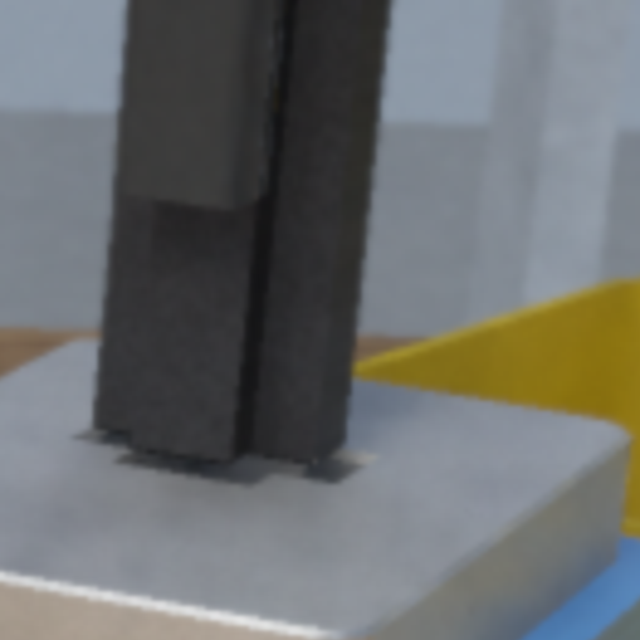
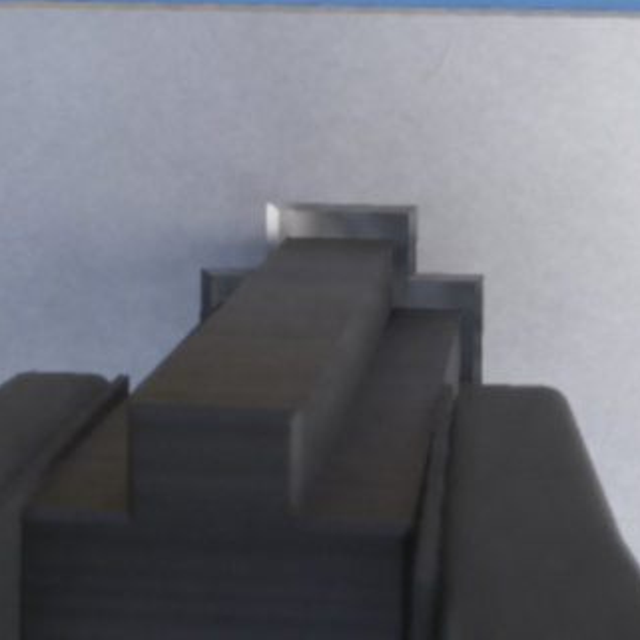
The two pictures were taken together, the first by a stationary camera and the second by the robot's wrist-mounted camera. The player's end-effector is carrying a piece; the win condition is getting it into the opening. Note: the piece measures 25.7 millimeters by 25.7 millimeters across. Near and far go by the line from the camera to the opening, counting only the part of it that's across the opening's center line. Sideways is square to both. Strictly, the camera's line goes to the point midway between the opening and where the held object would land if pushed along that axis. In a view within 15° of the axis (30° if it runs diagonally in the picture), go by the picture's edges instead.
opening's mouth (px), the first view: (226, 447)
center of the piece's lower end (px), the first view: (218, 440)
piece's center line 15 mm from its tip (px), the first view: (231, 305)
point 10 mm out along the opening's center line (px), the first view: (235, 358)
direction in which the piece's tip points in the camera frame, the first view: [-0.09, 0.96, 0.26]
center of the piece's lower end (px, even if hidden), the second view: (339, 356)
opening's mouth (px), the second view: (340, 345)
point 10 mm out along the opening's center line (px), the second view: (329, 371)
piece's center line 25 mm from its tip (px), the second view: (298, 435)
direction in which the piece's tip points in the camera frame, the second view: [0.07, -0.05, 1.00]
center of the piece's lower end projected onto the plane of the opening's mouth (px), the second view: (340, 355)
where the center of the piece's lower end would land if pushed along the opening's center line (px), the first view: (217, 445)
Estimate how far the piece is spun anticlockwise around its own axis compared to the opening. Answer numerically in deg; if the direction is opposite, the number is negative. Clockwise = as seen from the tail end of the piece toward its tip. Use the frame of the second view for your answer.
0.0
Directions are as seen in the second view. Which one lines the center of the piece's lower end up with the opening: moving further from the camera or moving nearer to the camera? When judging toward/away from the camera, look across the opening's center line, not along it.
nearer
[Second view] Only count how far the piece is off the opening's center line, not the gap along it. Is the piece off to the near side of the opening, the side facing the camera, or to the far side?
far
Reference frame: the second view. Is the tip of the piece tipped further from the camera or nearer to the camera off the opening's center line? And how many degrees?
1.1 degrees nearer
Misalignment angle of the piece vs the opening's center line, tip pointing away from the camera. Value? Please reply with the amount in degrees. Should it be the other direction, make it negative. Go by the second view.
-1.1
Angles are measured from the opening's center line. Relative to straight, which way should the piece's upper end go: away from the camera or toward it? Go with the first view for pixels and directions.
Its upper end should go toward the camera.
